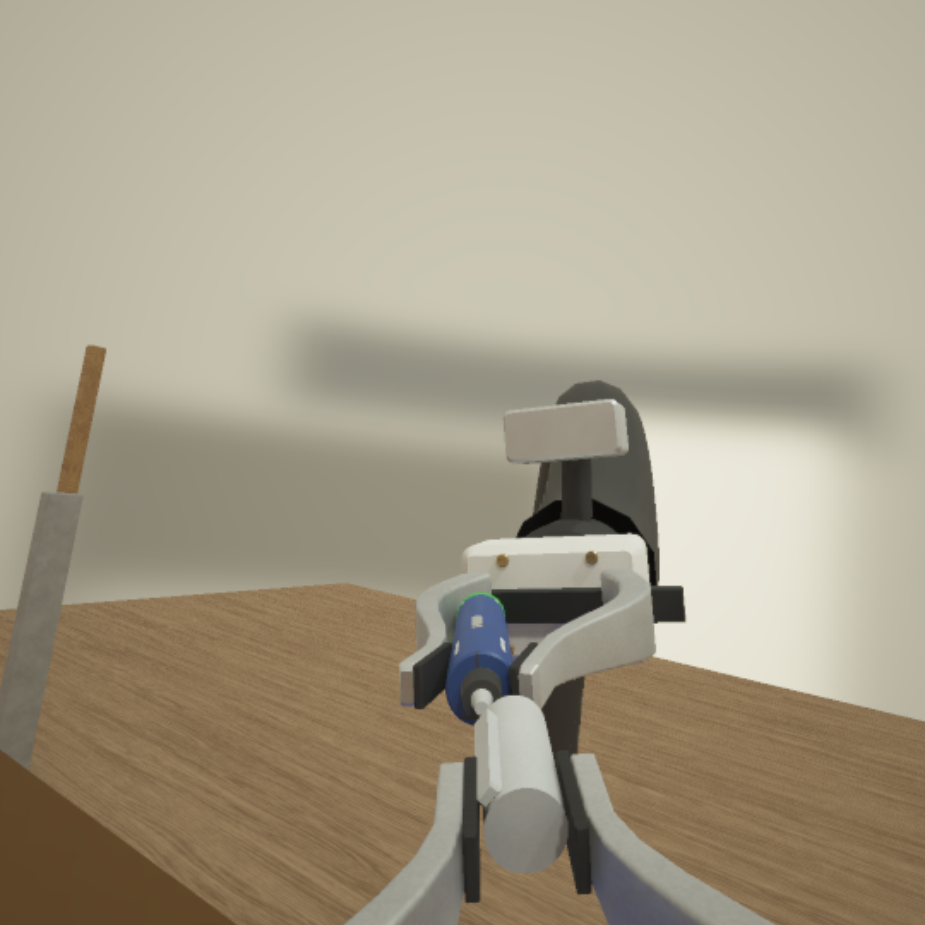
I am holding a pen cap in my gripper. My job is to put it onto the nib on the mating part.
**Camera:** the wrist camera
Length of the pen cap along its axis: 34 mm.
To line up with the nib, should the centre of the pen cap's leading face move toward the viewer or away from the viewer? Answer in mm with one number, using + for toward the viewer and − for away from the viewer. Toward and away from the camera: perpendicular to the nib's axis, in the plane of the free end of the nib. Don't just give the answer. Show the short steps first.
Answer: Leading end at [513, 726], nib at [481, 708]
Gap along the axis ≈ 1.4 mm
Pushed straight on, it lands at [513, 724]
Its miss has a component of 18.8 px away from the viewer
Scale that way ≈ 5.04 px/mm
Offset = 18.8 / 5.04 = 3.7 mm
=> 3.7
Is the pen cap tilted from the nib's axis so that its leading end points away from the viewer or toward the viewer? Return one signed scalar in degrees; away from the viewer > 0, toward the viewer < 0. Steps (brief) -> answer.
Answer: Leading end at [513, 726]
30 mm back along its center line: [524, 816]
If it were straight, that would be at [523, 796]
The difference has a component of 20.8 px away from the viewer
At about 6.66 px/mm, that's 20.8 / 6.66 = 3.1 mm
Its rear end leans asin(3.1 / 30) = 6° that way, so its leading end points toward the viewer
=> -6
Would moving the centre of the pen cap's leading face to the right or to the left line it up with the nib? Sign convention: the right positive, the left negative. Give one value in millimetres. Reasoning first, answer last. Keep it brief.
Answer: Leading end at [513, 726], nib at [481, 708]
Gap along the axis ≈ 1.4 mm
Pushed straight on, it lands at [513, 724]
Its miss has a component of 30.3 px to the right
Scale that way ≈ 4.79 px/mm
Offset = 30.3 / 4.79 = 6.3 mm
=> -6.3
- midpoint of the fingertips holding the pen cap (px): [517, 781]
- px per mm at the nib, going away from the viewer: 5.0
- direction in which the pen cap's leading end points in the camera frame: [-0.04, 0.02, 1.00]
